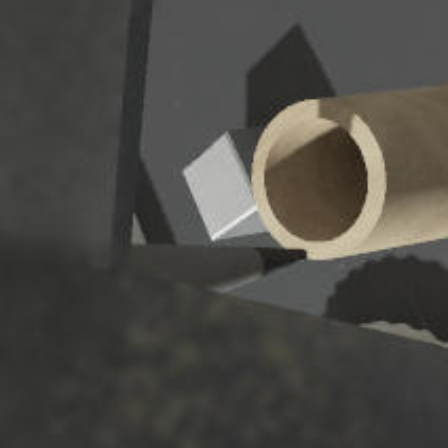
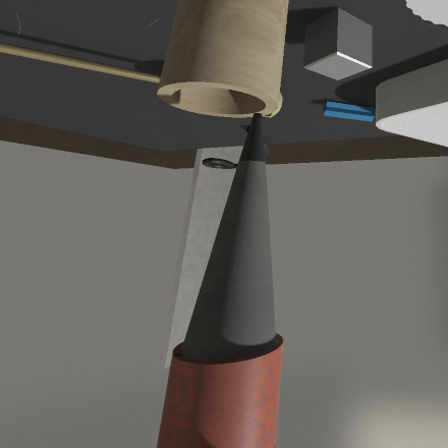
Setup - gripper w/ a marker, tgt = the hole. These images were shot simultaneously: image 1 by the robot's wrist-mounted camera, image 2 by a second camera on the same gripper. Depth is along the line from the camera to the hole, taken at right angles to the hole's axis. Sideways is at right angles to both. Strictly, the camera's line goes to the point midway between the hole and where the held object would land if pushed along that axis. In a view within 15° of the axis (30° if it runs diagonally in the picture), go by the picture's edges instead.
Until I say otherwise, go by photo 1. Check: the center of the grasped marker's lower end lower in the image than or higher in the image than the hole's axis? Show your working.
Leading end at (303, 254), hole at (311, 180)
Gap along the axis ≈ 3.7 mm
Pushed straight in, it lands at (323, 250)
Its miss has a component of 70.7 px down in the image
Scale that way ≈ 6.92 px/mm
Offset = 70.7 / 6.92 = 10.2 mm
Answer: Lower
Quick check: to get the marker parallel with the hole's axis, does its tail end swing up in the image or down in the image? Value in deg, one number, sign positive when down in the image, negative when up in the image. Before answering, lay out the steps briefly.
Leading end at (303, 254)
20 mm back along its center line: (184, 274)
If it were straight, that would be at (185, 275)
The difference has a component of 0.7 px up in the image
At about 7.39 px/mm, that's 0.7 / 7.39 = 0.1 mm
Its tail end leans asin(0.1 / 20) = 0° that way
Answer: 0
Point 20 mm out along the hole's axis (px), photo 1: (195, 197)
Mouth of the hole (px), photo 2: (220, 102)
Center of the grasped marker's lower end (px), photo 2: (258, 114)
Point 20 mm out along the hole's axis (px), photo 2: (204, 204)
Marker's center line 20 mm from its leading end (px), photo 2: (244, 226)
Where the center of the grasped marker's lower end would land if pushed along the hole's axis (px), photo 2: (260, 95)
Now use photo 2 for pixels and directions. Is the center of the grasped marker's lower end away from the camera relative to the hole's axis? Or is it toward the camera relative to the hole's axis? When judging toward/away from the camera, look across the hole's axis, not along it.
Toward
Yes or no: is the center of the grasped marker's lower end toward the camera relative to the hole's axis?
Yes
